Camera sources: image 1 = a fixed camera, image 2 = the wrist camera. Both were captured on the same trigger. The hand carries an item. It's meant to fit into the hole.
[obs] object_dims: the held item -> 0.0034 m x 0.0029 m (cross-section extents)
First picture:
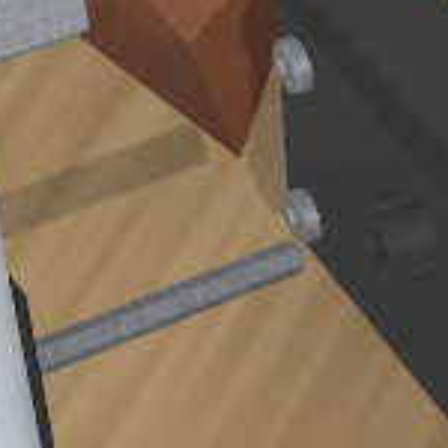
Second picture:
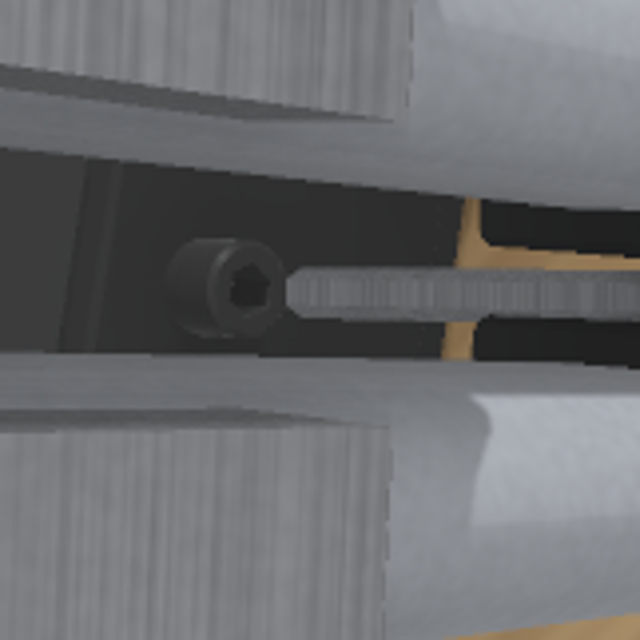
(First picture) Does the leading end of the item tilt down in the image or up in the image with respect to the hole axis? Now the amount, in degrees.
2° up
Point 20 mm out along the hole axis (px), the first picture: (184, 317)
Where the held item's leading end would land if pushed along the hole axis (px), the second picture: (223, 287)
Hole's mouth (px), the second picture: (251, 290)
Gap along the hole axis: 8.0 mm
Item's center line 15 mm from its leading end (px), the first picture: (155, 311)
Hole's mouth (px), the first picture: (375, 247)

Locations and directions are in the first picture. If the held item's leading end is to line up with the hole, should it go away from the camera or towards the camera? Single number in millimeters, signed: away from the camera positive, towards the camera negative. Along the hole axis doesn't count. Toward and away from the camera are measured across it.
1.5

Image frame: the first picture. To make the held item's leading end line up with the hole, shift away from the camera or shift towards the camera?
Away
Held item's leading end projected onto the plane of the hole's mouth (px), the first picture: (373, 227)
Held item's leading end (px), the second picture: (300, 292)
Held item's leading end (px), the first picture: (297, 254)
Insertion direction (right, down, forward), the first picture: [0.86, -0.33, 0.39]

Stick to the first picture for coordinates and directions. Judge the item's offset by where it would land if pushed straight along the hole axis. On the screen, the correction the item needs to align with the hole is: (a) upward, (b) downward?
(b) downward

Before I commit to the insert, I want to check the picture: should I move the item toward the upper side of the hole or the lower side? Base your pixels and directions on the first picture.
Move it toward the lower side in the picture.

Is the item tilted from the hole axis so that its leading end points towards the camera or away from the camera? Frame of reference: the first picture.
Away
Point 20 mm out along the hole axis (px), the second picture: (453, 304)

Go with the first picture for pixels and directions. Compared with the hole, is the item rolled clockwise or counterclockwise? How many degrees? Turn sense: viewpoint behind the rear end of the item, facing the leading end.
8° counterclockwise

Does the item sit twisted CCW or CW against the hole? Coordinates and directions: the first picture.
It sits twisted 8° CCW.
